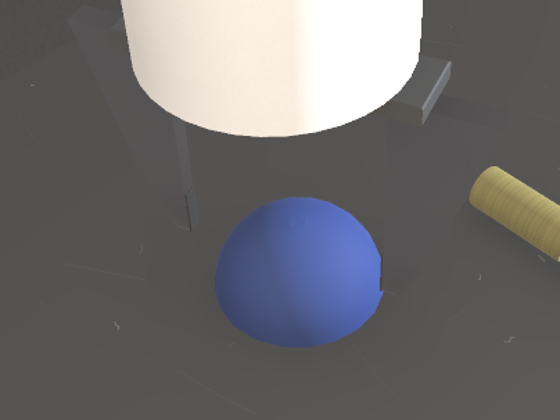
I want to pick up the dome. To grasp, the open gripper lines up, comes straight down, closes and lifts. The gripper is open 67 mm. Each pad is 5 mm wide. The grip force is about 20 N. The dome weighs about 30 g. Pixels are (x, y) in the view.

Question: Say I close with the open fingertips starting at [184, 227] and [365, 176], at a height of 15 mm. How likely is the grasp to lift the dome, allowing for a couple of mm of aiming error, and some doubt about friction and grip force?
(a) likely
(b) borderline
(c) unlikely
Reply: c
